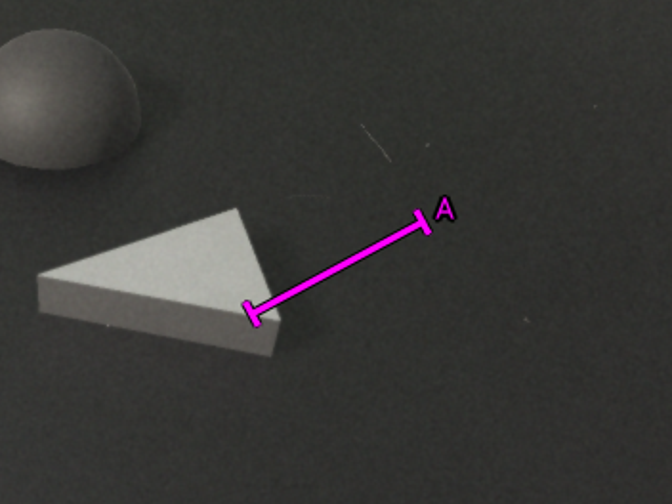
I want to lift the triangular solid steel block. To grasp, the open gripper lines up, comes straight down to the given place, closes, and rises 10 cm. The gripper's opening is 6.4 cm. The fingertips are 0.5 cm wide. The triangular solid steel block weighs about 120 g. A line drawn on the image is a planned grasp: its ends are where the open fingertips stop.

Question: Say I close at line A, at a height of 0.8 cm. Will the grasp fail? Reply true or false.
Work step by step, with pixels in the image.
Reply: Open fingertips: (251, 314) and (422, 222)
Way in: a finger hits the triangular solid steel block at (245, 296).
Answer: true
